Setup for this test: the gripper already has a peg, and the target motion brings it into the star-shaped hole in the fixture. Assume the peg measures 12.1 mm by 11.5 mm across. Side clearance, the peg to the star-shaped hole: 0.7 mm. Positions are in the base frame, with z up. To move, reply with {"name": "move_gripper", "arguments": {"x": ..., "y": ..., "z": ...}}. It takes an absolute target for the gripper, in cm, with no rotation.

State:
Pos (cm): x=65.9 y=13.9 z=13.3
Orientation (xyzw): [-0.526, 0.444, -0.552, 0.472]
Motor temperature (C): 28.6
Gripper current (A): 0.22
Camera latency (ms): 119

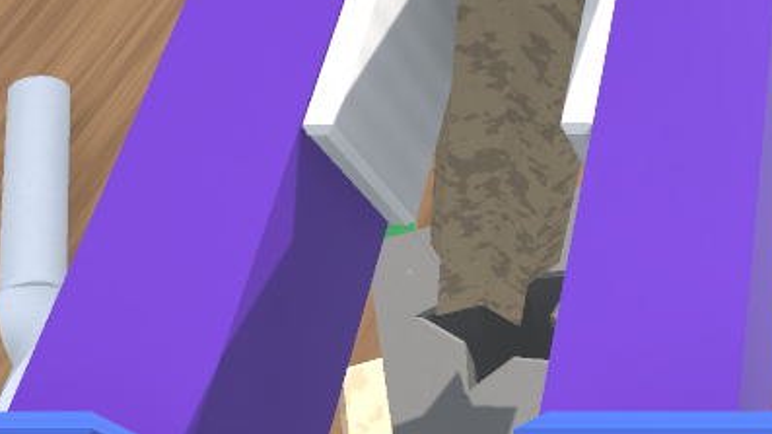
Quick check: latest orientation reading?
[-0.526, 0.444, -0.552, 0.472]
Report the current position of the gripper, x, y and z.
x=65.9 y=13.9 z=13.3
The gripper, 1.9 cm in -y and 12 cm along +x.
{"name": "move_gripper", "arguments": {"x": 77.9, "y": 12.0, "z": 13.3}}
